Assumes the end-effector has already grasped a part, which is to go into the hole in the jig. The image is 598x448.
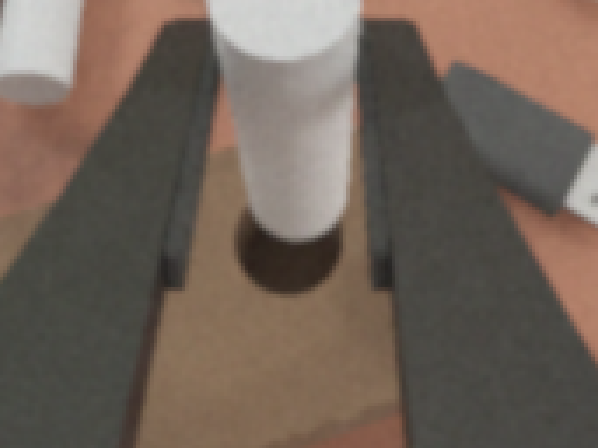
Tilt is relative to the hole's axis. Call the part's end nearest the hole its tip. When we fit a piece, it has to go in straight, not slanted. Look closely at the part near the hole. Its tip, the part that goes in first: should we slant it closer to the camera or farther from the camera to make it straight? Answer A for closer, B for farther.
A
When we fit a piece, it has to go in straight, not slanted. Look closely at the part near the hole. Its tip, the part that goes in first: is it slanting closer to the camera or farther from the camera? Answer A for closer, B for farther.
B
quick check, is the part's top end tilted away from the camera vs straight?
no
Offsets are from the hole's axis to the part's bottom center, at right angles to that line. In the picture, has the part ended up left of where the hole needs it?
No
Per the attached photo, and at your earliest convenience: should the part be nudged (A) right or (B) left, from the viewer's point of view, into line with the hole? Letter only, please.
B
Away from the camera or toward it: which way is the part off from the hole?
away
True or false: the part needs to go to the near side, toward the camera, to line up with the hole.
True
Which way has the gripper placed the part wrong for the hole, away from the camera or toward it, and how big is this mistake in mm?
Away from the camera, 2.8 mm.
